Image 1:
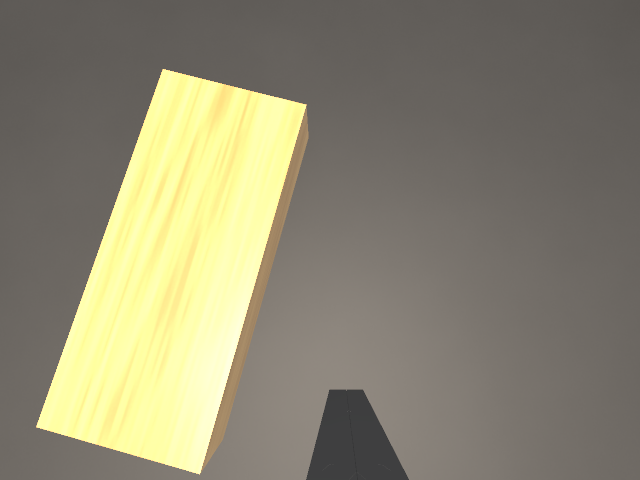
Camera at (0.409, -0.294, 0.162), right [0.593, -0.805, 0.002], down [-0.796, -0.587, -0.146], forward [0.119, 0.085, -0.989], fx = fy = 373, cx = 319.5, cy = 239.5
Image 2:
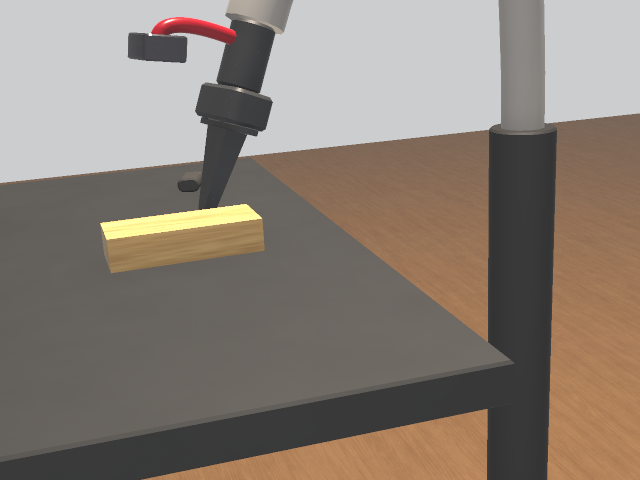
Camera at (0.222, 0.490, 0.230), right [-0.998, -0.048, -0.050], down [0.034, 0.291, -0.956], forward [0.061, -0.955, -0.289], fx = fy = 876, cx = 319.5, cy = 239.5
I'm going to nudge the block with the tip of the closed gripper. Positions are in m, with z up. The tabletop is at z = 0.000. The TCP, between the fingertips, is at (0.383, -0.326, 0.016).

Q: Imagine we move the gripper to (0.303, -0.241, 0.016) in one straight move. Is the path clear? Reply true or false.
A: false
